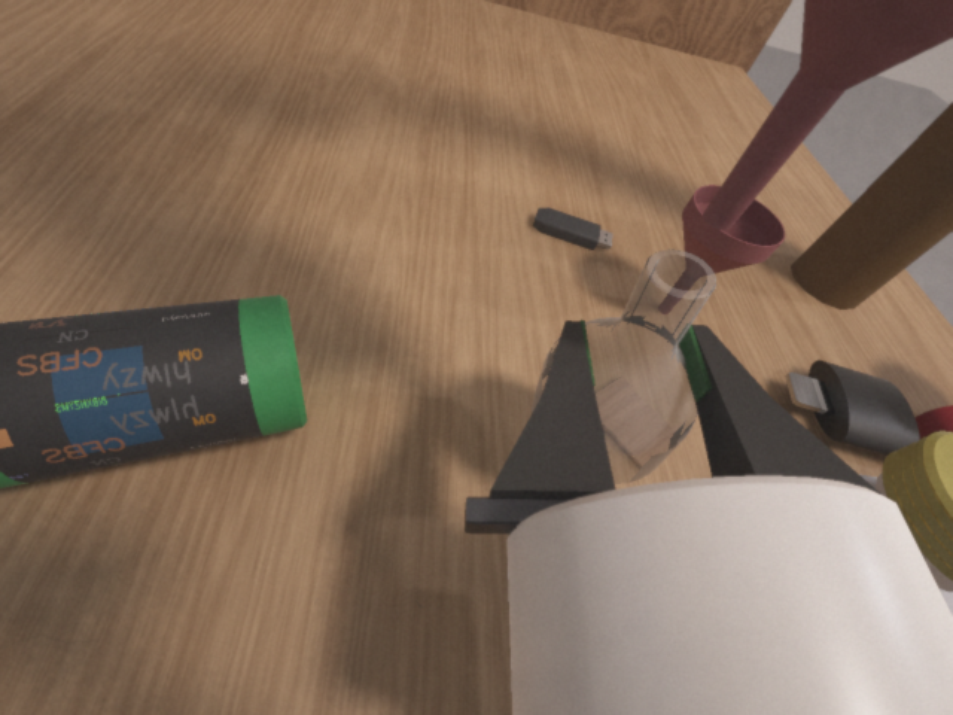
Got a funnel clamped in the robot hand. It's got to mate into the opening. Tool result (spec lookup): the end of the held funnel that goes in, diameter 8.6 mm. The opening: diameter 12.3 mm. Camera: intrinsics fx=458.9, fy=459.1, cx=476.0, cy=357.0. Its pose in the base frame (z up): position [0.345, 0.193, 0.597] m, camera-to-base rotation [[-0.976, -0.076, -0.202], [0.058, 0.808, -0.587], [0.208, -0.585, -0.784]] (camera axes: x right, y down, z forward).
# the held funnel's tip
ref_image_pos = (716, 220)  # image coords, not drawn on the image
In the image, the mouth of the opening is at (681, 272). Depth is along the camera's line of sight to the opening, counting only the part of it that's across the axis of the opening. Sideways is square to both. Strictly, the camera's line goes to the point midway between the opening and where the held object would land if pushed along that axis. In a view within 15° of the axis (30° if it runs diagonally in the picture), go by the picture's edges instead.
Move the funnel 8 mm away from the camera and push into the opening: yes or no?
No. That move goes the wrong way. Tilt the funnel's back end 7° left and 5° toward the camera, pivoting on its tip. Move the funnel 8 mm toward the camera. Then guide it straight in.
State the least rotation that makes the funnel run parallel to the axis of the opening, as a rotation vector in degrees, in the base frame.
[0, 8, 0]
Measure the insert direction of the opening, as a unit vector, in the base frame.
[-0.16, -0.01, -0.99]
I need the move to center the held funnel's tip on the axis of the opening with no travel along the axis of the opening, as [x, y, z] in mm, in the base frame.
[5.7, 5.8, -1.0]
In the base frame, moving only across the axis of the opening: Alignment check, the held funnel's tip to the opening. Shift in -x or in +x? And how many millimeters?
+x, 6 mm
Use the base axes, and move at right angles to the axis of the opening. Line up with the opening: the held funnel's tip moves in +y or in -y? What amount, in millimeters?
+y, 6 mm
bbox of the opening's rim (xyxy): [655, 254, 707, 290]
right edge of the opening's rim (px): (706, 283)
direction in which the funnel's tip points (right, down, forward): [-0.19, 0.57, 0.80]
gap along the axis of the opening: 11 mm
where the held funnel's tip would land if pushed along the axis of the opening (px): (696, 255)
